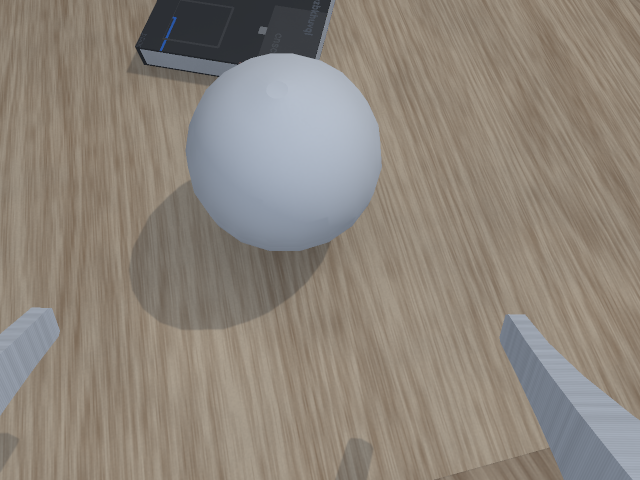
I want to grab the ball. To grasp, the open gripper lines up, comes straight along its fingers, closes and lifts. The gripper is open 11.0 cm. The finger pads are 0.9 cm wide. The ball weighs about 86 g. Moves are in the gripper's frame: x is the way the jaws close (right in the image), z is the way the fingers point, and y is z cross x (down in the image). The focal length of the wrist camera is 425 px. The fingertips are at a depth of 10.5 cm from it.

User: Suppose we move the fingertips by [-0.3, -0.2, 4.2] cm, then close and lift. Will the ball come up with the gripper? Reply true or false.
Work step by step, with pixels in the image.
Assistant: Open fingertips: [115, 234] and [447, 239]
Their height above the table: 2.7 cm
Way in: clear.
The fingers overlap it by 1.0 cm from their tips.
They only catch its edge, so the first finger pushes it aside.
Answer: false

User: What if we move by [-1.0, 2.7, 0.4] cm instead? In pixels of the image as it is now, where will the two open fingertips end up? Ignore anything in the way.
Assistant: [56, 386] and [441, 391]

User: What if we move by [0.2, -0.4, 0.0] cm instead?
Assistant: [58, 307] and [512, 313]

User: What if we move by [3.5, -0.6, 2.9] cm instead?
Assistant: [220, 245] and [587, 250]
